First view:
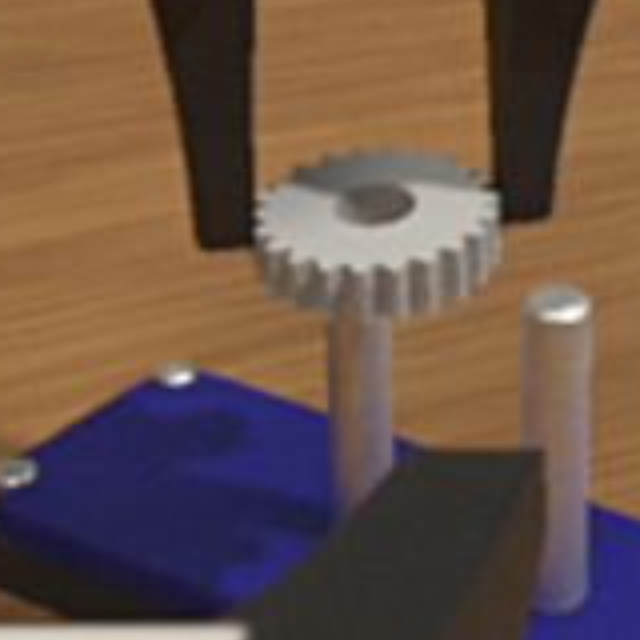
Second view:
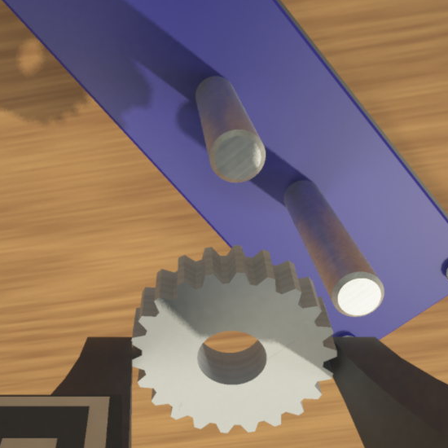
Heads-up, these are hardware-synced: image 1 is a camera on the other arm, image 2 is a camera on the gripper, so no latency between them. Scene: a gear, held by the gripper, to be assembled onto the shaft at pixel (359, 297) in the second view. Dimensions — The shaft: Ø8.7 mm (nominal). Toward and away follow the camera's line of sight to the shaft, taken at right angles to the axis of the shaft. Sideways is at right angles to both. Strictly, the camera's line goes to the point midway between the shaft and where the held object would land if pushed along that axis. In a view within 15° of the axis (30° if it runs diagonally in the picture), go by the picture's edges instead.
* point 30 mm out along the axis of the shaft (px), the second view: (430, 421)
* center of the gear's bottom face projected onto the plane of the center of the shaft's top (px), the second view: (223, 295)
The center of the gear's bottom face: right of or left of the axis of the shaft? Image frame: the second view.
left
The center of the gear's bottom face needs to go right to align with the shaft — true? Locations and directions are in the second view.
yes
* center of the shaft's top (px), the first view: (556, 298)
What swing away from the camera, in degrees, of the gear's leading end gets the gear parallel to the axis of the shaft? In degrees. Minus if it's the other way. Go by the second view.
3.7
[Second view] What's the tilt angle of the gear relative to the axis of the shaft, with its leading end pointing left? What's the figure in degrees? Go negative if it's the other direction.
-4.2
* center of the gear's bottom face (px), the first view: (378, 255)
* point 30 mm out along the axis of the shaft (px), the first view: (558, 84)
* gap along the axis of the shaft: 9.8 mm
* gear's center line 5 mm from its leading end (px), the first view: (376, 220)
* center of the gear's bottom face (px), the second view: (229, 327)
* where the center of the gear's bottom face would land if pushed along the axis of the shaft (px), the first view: (380, 324)
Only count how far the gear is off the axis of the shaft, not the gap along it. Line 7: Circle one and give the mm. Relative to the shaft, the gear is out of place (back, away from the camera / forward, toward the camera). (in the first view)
Forward, toward the camera, 5.1 mm
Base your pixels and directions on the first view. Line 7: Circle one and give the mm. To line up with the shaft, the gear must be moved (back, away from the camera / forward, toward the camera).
Back, away from the camera, 5.1 mm
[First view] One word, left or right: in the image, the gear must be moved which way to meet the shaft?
right
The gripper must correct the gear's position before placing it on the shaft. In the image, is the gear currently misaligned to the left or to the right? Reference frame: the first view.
To the left
